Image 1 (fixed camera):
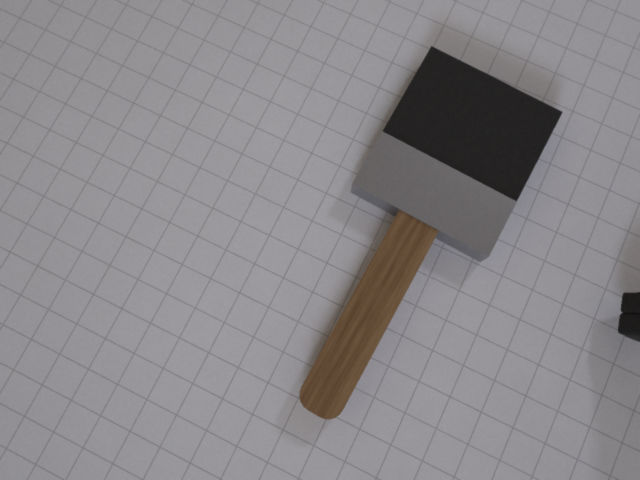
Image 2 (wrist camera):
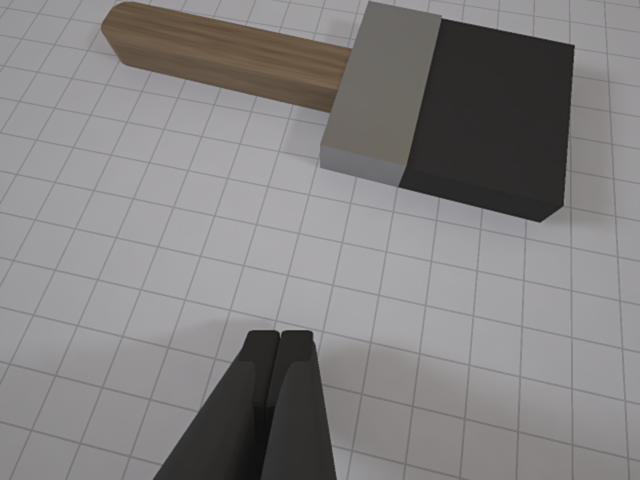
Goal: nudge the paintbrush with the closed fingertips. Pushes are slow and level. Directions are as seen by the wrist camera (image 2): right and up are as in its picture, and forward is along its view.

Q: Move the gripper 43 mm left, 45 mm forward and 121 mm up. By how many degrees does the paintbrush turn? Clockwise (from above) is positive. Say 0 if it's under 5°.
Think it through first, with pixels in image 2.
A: The push goes from (281, 366) to (177, 1).
In image 2, it goes mostly up.
The center of mass is at (373, 88).
The push's line passes left of the center of mass.
Pushing up, left of the center of mass, turns it clockwise.
Answer: 20

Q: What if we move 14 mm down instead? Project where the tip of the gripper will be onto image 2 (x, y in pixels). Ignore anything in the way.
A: (281, 421)
